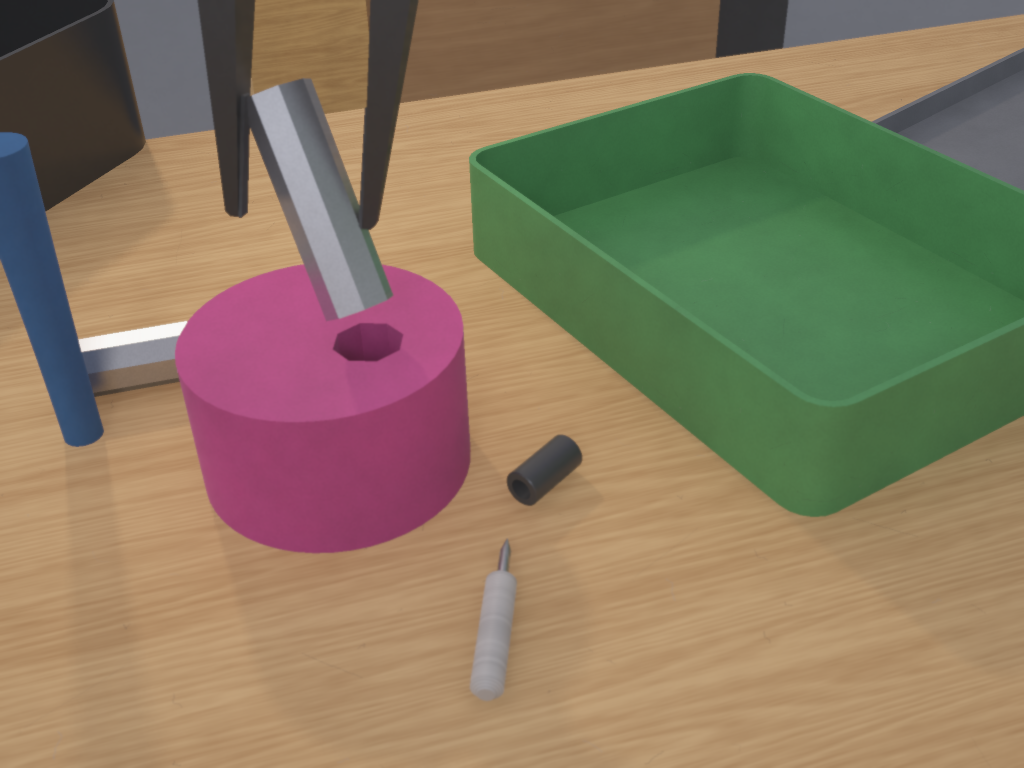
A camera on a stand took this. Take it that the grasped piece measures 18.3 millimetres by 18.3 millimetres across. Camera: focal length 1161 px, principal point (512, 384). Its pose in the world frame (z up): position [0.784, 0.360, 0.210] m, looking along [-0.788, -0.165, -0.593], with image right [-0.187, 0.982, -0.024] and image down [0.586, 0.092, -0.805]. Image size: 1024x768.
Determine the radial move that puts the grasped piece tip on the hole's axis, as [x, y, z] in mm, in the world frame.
[0.7, 1.4, 0.0]

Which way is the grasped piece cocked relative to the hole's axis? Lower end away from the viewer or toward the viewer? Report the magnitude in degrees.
27° toward

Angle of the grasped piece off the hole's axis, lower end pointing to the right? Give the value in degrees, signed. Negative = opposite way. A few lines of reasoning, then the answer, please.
Lower end at (360, 308)
50 mm back along its center line: (292, 132)
If it were straight, that would be at (339, 138)
The difference has a component of 48.2 px to the left
At about 3.92 px/mm, that's 48.2 / 3.92 = 12.3 mm
Its top leans asin(12.3 / 50) = 14° that way, so its lower end points to the right
Answer: 14

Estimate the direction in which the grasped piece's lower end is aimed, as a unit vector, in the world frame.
[0.33, 0.39, -0.86]

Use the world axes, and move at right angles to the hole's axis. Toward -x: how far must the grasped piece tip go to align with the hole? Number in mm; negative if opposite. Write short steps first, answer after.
Move to the right ≈ 1.1 mm, along [-0.35, 0.94, 0.00]
Move away from the viewer ≈ -1.1 mm, along [-0.94, -0.35, 0.00]
x: 1.1 × -0.35 + -1.1 × -0.94 = 0.6 mm
Answer: -0.6

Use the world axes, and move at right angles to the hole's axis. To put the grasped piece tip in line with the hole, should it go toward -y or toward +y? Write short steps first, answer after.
Move to the right ≈ 1.1 mm, along [-0.35, 0.94, 0.00]
Move away from the viewer ≈ -1.1 mm, along [-0.94, -0.35, 0.00]
y: 1.1 × 0.94 + -1.1 × -0.35 = 1.4 mm
Answer: +y
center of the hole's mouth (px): (368, 341)
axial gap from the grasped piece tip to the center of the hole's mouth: 10.5 mm
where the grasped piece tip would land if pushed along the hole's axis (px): (363, 340)
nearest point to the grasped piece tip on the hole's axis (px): (364, 310)
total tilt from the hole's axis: 31°
